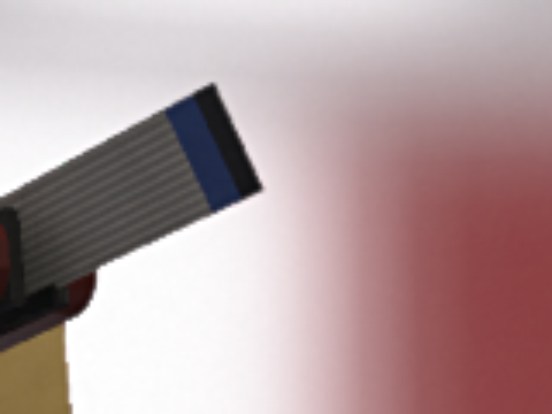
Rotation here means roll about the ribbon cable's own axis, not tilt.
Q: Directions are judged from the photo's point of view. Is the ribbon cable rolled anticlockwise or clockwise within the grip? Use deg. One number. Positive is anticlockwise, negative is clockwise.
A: 24
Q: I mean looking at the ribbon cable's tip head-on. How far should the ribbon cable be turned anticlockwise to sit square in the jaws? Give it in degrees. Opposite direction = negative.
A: -24
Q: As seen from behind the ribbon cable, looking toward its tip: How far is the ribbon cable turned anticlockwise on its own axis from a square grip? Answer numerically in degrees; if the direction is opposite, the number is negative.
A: -24
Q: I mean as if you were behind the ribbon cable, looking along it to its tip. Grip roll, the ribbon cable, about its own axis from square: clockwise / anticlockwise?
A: Clockwise
